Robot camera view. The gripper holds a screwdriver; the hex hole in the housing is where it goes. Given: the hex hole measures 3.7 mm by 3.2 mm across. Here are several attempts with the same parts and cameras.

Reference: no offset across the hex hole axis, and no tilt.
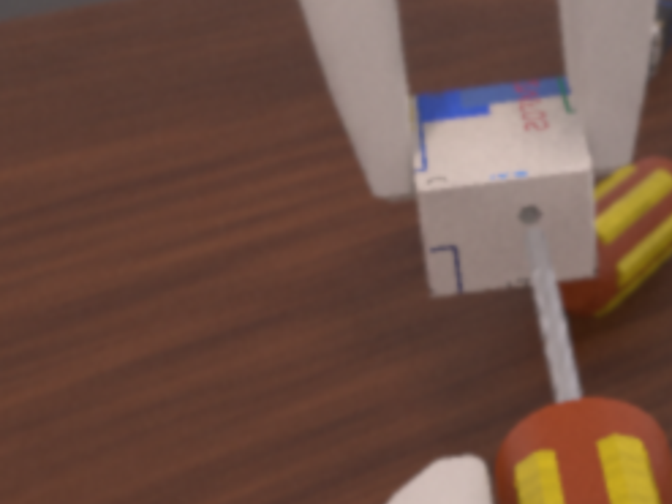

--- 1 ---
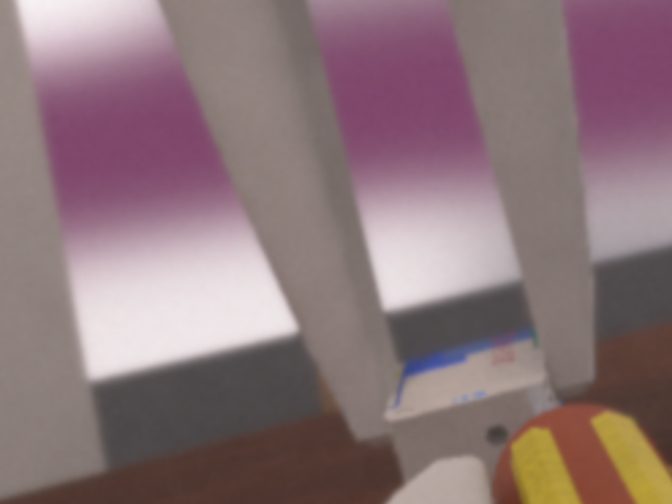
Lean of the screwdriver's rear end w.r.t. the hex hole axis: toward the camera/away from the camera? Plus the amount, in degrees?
6° toward

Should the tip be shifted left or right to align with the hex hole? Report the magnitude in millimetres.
6 mm left
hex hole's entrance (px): (497, 435)
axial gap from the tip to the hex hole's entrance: 1 mm

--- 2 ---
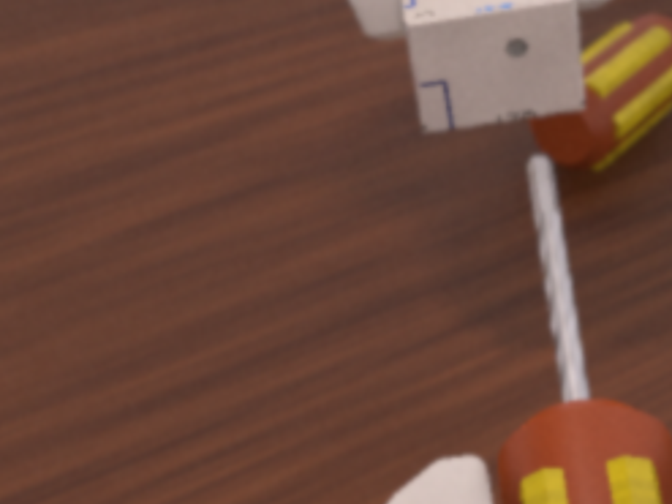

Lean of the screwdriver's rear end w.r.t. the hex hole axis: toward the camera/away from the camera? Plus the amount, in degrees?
11° away
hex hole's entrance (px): (516, 48)
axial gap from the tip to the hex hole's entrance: 26 mm

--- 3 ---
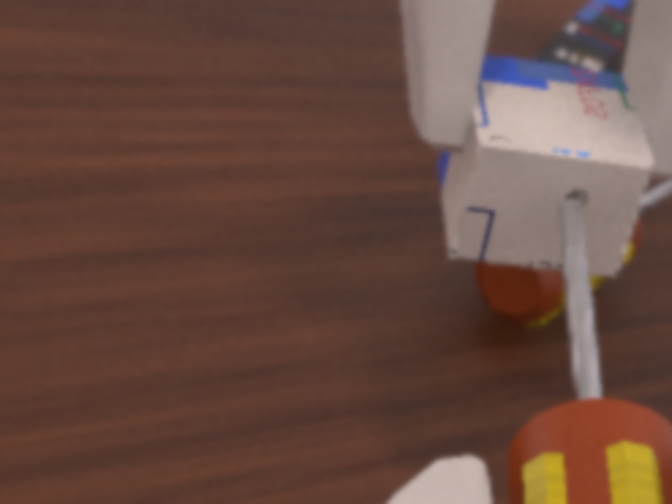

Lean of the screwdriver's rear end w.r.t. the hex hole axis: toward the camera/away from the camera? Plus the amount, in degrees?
4° away

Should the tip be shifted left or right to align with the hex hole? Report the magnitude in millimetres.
1 mm right
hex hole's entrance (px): (577, 199)
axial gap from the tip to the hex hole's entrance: 2 mm

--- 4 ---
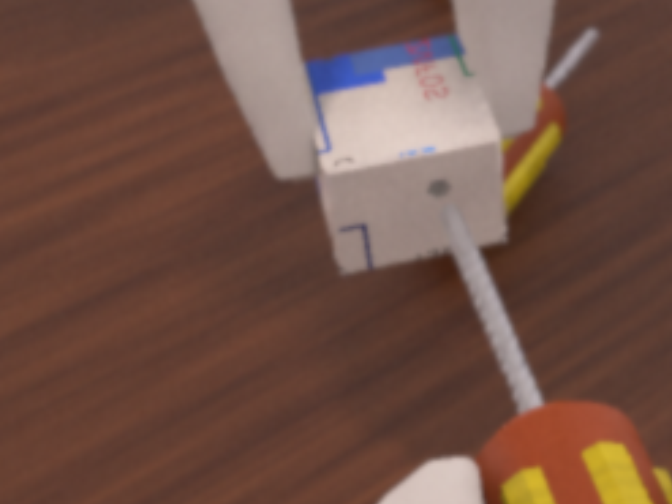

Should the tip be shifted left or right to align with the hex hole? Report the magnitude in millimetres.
0 mm
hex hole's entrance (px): (439, 189)
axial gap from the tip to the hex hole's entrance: 6 mm
